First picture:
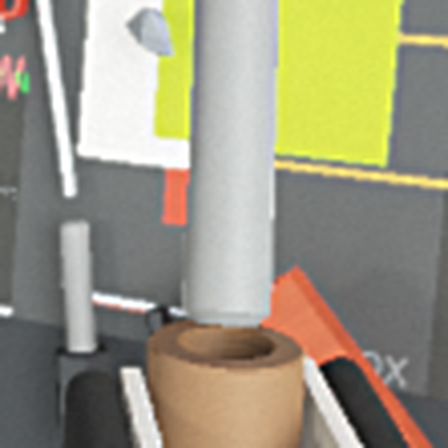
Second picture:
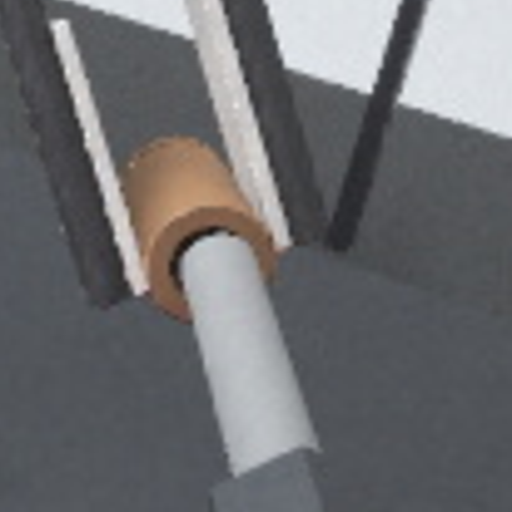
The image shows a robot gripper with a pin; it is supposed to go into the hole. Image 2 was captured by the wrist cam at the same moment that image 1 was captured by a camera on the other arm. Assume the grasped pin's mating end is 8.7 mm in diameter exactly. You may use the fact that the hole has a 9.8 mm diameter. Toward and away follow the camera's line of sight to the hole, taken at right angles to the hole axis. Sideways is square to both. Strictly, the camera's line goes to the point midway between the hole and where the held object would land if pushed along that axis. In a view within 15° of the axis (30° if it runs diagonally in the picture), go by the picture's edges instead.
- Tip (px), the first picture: (225, 324)
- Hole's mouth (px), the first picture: (226, 342)
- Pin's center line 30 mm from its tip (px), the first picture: (235, 28)
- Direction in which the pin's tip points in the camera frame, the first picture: [-0.06, 0.98, -0.18]
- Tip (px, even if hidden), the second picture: (216, 258)
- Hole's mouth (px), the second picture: (211, 266)
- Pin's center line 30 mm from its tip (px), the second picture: (269, 440)
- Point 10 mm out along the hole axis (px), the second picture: (225, 296)
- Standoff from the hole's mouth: 2.5 mm
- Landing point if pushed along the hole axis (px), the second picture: (212, 251)
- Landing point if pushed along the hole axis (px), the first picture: (224, 348)
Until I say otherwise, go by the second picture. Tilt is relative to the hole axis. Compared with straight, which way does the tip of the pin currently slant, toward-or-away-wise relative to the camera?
Toward the camera
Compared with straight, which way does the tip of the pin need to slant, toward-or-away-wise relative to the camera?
Away from the camera
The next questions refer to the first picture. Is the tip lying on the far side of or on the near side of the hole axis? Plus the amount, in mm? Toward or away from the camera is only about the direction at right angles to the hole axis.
Near side, 1.8 mm
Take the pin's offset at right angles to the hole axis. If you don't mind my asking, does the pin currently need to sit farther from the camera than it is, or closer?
farther
